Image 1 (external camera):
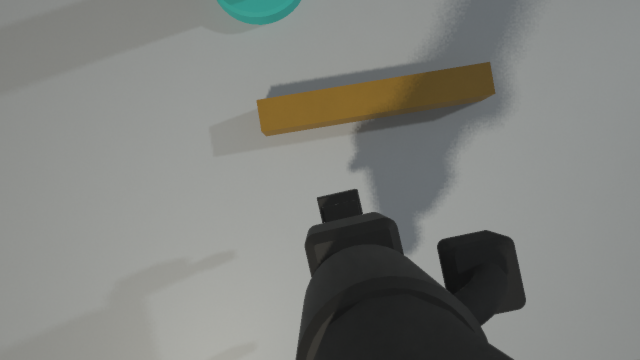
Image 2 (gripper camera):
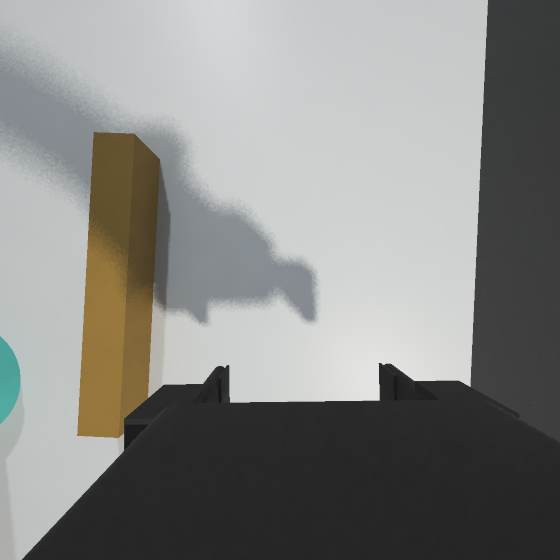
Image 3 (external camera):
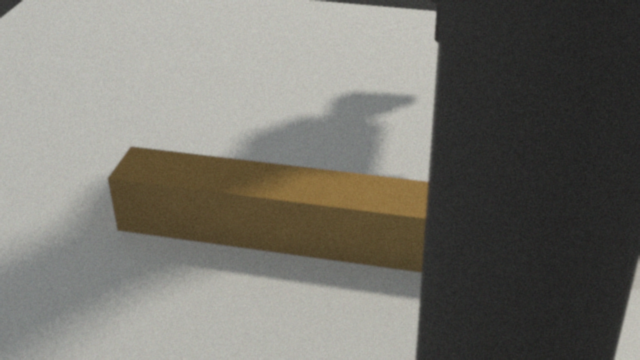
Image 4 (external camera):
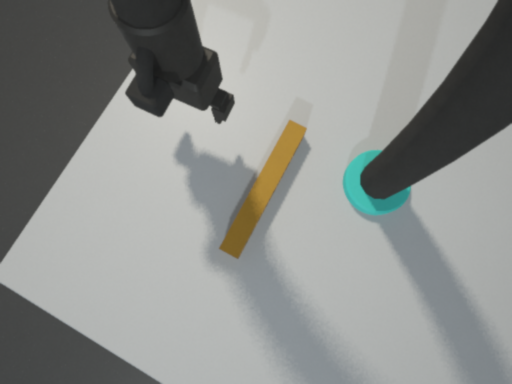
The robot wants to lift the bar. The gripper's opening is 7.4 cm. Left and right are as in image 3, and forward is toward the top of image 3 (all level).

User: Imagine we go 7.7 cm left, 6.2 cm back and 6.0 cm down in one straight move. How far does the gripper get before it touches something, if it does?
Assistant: About 10.1 cm
